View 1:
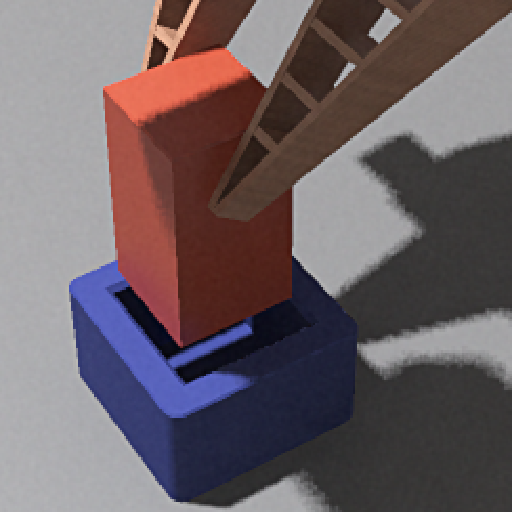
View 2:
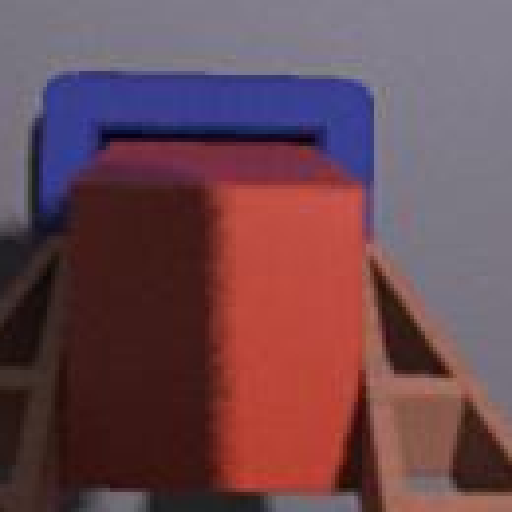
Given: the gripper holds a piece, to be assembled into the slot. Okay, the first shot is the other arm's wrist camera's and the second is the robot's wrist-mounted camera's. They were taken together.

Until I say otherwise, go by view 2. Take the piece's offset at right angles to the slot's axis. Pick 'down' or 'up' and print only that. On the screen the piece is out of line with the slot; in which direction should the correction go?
down
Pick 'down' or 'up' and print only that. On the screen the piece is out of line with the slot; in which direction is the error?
up
